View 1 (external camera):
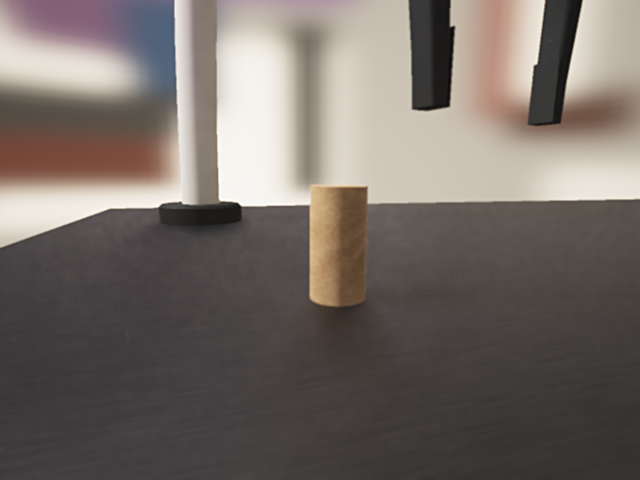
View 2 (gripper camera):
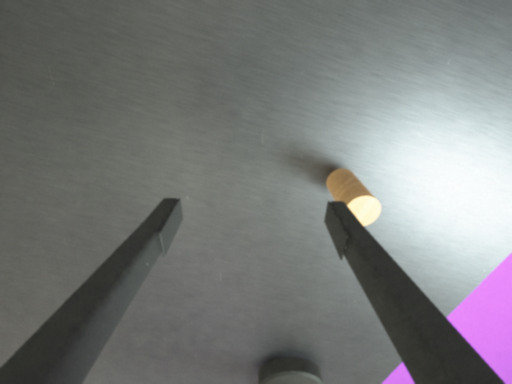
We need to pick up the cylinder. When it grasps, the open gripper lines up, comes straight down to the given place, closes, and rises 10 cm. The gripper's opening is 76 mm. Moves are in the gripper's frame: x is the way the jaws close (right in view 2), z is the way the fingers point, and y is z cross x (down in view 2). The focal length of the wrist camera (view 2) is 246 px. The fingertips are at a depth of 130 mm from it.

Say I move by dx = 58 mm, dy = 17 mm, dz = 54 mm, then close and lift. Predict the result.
It's held firmly, and lifts cleanly.
